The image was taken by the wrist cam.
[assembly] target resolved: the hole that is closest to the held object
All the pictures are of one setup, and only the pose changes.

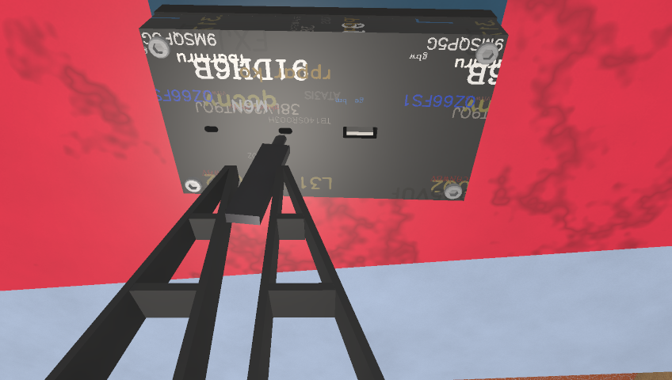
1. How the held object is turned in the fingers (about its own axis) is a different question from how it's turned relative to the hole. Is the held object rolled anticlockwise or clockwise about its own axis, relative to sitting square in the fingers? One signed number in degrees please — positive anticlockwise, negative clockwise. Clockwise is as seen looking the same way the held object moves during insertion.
0

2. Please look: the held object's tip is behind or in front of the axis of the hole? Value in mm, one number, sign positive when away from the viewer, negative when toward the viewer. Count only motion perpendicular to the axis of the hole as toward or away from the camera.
-1.2

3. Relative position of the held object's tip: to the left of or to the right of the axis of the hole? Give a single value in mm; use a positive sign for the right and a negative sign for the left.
-0.8

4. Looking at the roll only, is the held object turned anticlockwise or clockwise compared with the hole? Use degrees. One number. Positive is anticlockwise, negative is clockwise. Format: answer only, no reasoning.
0

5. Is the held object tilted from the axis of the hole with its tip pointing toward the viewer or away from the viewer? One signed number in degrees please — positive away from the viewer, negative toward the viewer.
4
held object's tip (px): [282, 136]
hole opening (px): [285, 130]
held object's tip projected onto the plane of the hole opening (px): [283, 127]

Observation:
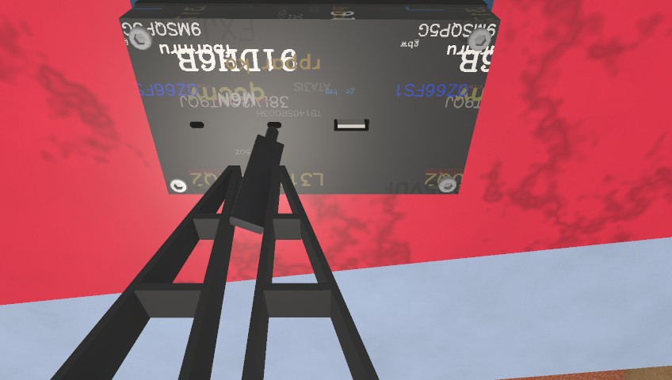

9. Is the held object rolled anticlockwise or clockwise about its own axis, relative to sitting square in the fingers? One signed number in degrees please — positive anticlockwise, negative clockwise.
-24

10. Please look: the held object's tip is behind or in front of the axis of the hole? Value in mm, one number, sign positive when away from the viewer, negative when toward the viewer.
0.0

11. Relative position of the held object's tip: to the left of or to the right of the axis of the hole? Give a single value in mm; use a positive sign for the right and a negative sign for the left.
0.0

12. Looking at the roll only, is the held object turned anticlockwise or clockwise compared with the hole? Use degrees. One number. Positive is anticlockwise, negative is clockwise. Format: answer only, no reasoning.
-24

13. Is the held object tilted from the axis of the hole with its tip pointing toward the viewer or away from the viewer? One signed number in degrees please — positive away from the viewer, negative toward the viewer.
-3
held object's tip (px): [273, 128]
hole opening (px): [274, 125]
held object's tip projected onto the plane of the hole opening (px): [274, 125]

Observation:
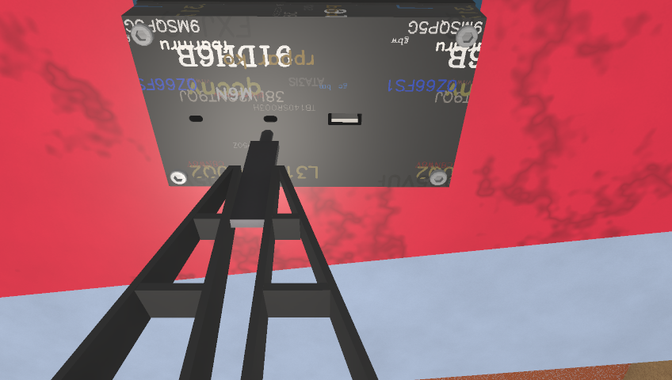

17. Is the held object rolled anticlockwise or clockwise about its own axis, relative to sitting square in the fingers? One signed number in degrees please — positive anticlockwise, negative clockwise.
0

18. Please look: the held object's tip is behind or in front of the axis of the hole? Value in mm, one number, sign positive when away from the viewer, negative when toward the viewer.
0.1

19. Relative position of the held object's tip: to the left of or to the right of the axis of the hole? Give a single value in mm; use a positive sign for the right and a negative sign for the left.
0.0

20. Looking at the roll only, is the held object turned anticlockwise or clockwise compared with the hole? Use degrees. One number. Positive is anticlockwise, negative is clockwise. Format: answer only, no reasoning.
0

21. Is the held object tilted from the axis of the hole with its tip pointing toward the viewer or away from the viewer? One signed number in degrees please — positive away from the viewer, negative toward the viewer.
0
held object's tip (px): [267, 131]
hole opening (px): [270, 118]
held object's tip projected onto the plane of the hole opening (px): [270, 119]

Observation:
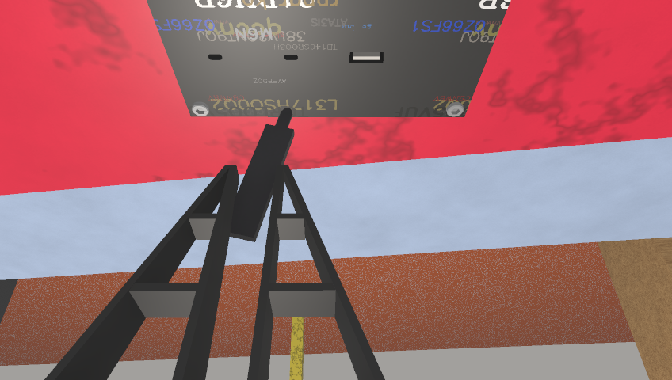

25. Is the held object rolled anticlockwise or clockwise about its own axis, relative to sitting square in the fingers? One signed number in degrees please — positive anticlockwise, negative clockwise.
0

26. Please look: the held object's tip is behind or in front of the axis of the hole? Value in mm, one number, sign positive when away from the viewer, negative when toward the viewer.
1.9

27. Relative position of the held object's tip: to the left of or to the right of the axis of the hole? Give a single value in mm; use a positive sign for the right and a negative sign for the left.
0.2

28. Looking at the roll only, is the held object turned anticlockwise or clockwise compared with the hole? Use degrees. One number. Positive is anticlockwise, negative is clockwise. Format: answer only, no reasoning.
0

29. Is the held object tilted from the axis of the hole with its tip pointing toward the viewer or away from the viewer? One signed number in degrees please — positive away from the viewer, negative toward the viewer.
-2
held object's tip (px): [288, 109]
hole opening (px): [291, 57]
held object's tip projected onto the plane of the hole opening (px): [291, 61]

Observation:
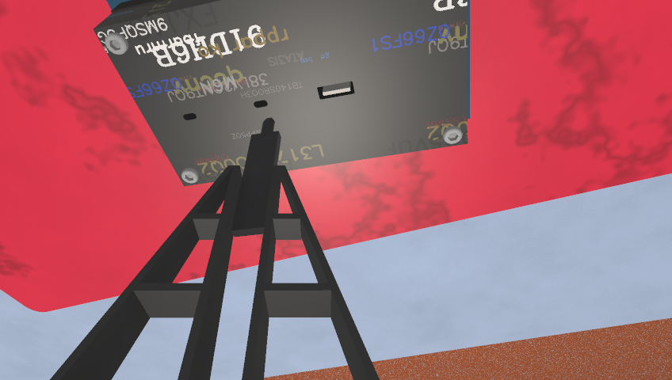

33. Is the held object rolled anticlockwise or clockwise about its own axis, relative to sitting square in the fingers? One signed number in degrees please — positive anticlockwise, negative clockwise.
12

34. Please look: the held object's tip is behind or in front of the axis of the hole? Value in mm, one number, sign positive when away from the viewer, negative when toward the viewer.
0.0

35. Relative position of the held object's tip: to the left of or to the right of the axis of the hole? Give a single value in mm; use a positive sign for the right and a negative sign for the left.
4.2

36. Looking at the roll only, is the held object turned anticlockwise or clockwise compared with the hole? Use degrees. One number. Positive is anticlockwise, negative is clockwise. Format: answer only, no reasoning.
-1

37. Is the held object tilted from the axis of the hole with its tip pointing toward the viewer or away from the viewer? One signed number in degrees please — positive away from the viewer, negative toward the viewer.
-5
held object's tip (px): [269, 118]
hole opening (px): [260, 104]
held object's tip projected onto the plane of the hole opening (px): [272, 107]

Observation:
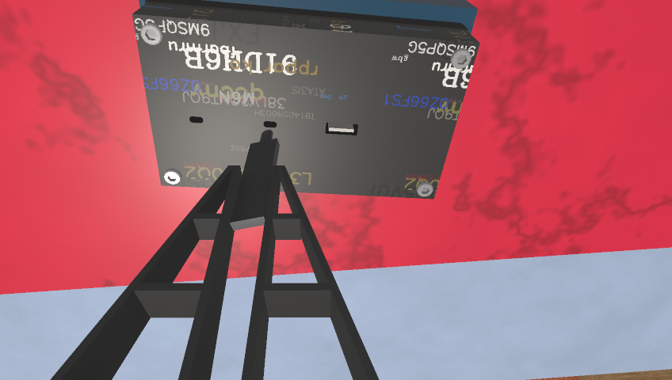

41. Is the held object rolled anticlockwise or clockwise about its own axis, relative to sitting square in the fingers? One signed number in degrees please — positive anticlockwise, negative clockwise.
13

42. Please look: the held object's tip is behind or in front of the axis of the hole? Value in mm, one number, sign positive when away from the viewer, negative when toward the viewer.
-3.4

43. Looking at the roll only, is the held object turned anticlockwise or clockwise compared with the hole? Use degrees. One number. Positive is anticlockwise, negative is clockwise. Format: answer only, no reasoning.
18

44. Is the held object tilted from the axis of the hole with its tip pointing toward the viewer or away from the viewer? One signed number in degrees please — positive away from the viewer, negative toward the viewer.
-2
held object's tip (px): [267, 131]
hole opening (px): [270, 124]
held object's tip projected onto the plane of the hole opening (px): [270, 116]

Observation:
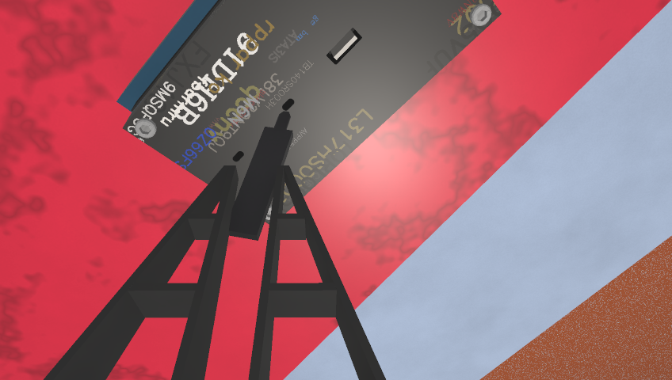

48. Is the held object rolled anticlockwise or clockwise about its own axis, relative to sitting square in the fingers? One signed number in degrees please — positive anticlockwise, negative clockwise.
1

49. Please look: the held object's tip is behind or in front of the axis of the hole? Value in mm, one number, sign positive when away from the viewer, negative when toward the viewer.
0.1

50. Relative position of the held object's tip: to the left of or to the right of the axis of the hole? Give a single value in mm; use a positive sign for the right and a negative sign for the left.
-1.1

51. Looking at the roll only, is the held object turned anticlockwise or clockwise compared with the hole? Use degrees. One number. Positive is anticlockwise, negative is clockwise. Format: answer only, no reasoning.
-45

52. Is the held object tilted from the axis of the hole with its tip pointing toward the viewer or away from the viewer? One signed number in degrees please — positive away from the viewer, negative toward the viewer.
-20
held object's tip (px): [286, 112]
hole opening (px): [288, 104]
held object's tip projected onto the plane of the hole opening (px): [285, 105]

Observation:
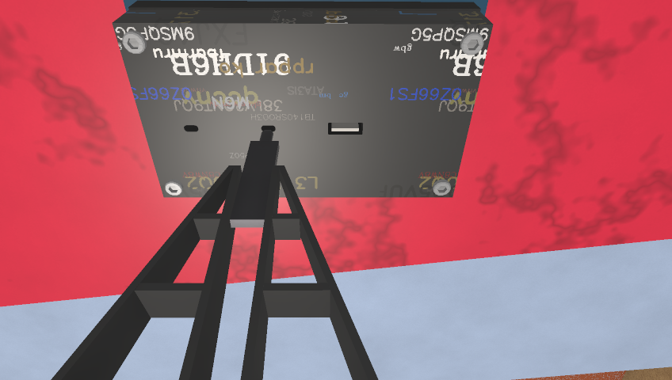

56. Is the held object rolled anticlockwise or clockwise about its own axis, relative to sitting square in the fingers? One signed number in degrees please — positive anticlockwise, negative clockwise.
0

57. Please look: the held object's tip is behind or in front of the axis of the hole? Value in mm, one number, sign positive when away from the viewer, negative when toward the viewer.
0.0

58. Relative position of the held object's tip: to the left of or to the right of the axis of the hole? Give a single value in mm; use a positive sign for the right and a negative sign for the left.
0.0

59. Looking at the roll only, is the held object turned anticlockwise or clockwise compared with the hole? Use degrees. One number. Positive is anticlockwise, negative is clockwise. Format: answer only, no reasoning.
0

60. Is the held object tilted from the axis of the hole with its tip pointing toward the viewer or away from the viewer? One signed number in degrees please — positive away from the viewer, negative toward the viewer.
0
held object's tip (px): [267, 131]
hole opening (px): [268, 128]
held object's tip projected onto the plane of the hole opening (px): [268, 128]
